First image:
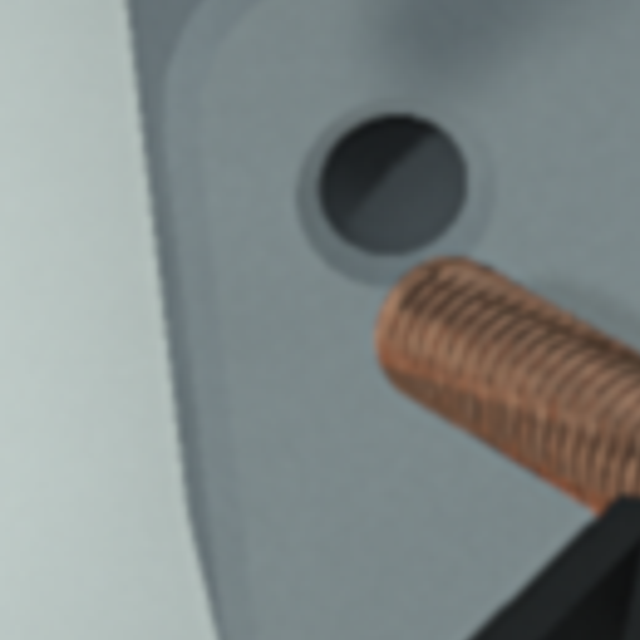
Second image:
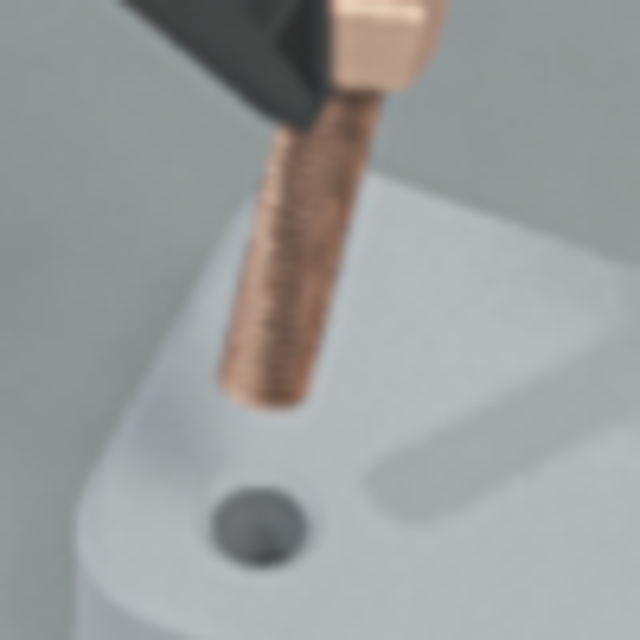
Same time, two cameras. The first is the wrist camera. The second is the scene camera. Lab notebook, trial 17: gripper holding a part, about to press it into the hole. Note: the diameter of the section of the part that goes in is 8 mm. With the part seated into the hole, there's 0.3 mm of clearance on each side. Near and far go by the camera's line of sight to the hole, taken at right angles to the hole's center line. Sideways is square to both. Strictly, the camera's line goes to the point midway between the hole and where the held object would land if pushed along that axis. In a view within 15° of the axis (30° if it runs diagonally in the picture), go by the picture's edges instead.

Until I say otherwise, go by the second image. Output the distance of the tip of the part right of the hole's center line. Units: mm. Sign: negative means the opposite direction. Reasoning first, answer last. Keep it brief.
Tip at [262, 387], hole at [260, 517]
Gap along the axis ≈ 20.1 mm
Pushed straight in, it lands at [253, 524]
Its miss has a component of 7.0 px left
Scale that way ≈ 11.79 px/mm
Offset = 7.0 / 11.79 = 0.6 mm
Final answer: -0.6
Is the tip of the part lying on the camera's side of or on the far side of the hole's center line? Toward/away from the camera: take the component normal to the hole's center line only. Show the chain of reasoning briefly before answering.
The second image: tip at [262, 387], hole at [260, 517]
The first image: tip at [437, 325], hole at [397, 193]
Let g be the gap along the axis, d the offset away from the second image's camera, and s the offset to the right in the second image
s ≈ -0.6 mm
In the second image it looks 10.6 mm out along the axis: 0.56 g + 0.83 d = 10.6
In the first image it looks -0.8 mm across the axis (right is positive): 1.0 d + 0.06 s = -0.8
Solving: g = 20.1 mm, d = -0.8 mm
Final answer: camera's side
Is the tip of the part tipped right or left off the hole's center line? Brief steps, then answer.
Tip at [262, 387]
30 mm back along its center line: [339, 72]
If it were straight, that would be at [277, 157]
The difference has a component of 56.6 px right
At about 13.05 px/mm, that's 56.6 / 13.05 = 4.3 mm
Its tail end leans asin(4.3 / 30) = 8° that way, so its tip points left
Final answer: left
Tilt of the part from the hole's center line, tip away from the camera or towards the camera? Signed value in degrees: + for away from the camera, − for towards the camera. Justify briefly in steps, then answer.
If it were straight, the part would be seen about 36° from end-on
It's seen about 57° from end-on
Its tail end leans 57 - 36 = 21° away from the camera, so its tip points towards the camera
Final answer: -21
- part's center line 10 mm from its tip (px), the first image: [543, 387]
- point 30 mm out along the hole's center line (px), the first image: [487, 404]
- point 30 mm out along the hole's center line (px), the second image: [275, 307]
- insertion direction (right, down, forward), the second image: [-0.07, 0.59, 0.80]
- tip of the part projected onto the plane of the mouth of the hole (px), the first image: [380, 190]
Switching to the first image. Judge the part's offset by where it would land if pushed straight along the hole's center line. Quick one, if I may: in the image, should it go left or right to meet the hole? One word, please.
right
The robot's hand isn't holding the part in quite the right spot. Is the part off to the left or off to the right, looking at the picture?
It's off to the left.
